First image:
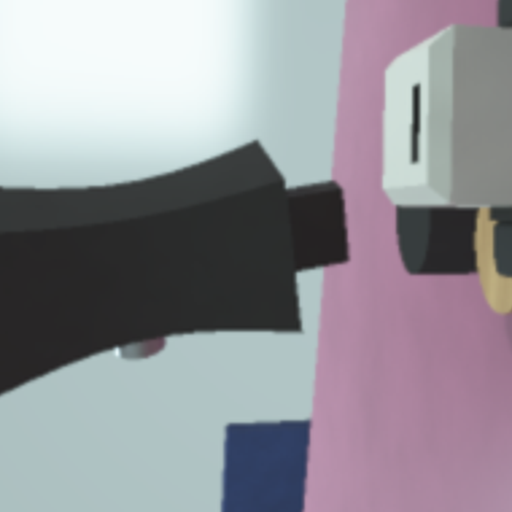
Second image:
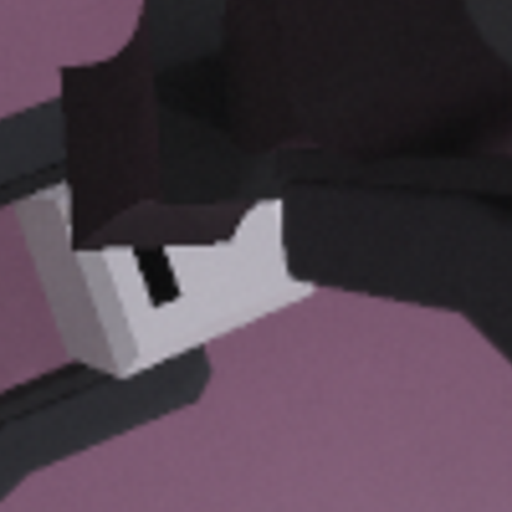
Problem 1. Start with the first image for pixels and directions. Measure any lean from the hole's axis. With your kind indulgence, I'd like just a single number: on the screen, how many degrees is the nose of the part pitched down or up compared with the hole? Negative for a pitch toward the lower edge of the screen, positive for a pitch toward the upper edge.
+11°
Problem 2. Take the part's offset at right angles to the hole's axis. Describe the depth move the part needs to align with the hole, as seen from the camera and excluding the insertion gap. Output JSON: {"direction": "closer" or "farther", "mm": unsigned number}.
{"direction": "farther", "mm": 2.1}
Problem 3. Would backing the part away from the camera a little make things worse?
No
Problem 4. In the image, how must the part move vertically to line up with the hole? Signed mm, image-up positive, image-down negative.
+8.8 mm
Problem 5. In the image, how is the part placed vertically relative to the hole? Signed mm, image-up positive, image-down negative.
-8.8 mm
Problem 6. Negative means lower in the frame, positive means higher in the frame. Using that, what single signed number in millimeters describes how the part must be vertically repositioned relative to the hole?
+8.8 mm
